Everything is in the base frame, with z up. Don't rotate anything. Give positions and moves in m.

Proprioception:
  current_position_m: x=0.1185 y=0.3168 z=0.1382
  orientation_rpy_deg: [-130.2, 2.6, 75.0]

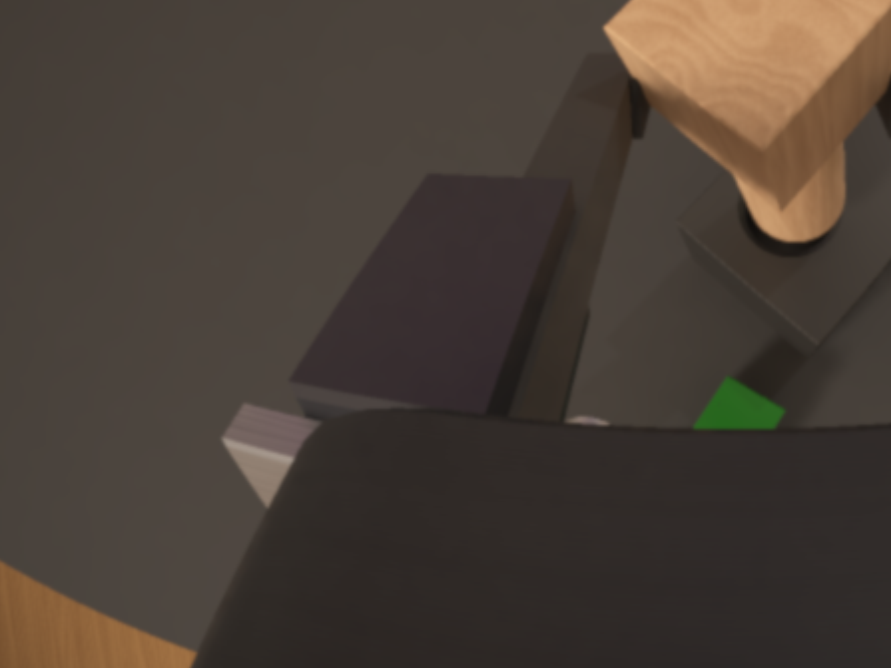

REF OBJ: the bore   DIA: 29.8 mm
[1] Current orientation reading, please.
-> [-130.2, 2.6, 75.0]
